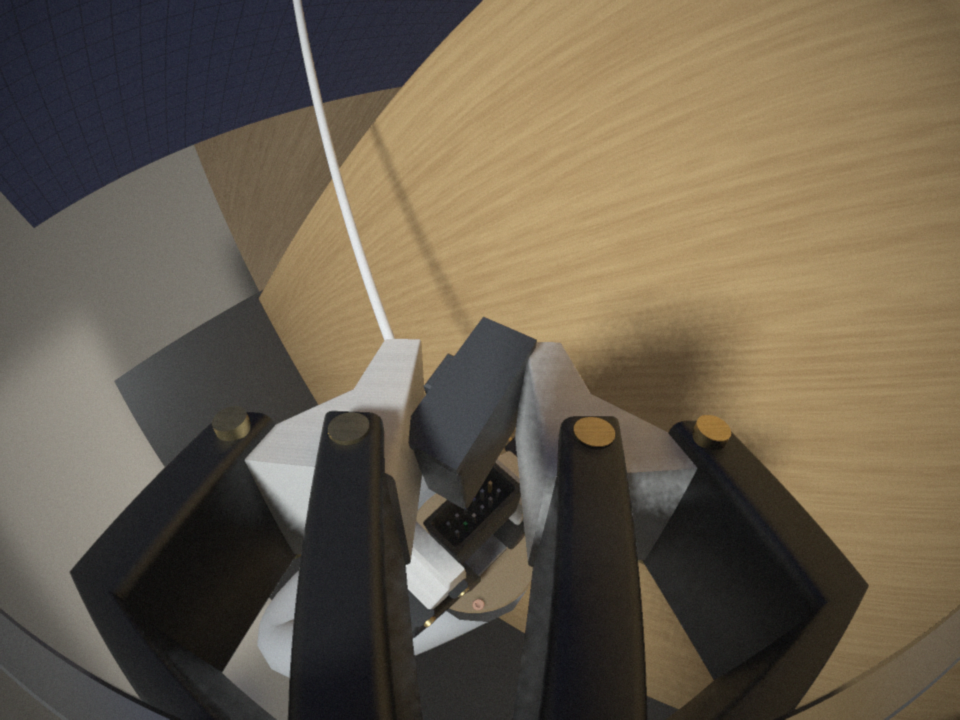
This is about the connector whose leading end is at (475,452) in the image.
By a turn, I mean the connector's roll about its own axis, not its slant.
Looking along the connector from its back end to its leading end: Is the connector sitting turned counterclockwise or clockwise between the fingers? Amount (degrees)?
29 deg clockwise
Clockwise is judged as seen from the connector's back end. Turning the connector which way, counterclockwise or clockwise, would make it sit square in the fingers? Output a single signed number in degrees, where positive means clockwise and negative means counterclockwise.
-29
